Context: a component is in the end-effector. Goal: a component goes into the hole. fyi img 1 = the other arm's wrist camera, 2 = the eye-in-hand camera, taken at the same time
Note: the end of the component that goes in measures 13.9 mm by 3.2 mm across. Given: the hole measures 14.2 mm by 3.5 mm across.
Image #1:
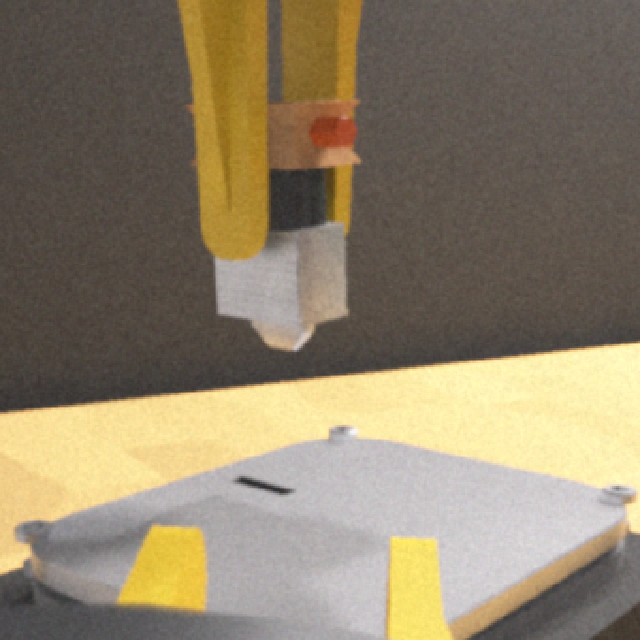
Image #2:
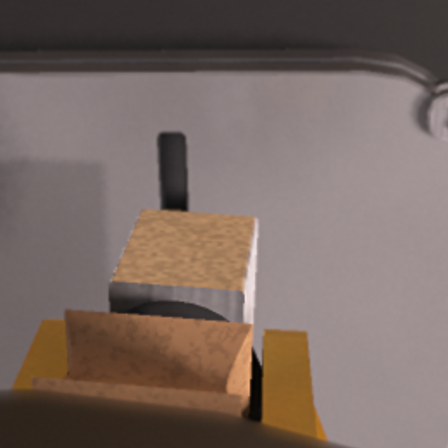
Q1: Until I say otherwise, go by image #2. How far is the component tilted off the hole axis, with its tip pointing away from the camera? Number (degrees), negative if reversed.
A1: -1
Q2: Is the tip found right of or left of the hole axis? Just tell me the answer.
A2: right
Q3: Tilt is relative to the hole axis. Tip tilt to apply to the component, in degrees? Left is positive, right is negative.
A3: +3°
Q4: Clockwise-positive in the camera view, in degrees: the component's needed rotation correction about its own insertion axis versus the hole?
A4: -2°
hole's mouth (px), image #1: (262, 485)
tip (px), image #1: (283, 347)
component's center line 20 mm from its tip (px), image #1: (278, 239)
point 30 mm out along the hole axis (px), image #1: (259, 330)
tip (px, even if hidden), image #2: (203, 274)
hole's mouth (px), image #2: (173, 182)
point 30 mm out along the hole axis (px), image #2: (149, 285)
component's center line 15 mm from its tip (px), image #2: (186, 341)
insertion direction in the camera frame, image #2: [0.06, -0.50, 0.86]
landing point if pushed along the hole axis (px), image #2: (215, 186)
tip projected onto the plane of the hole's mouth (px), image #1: (285, 479)
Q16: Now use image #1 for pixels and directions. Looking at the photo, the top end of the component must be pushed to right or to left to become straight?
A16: right
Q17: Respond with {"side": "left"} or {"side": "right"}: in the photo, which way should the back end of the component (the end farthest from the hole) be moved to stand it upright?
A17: {"side": "right"}
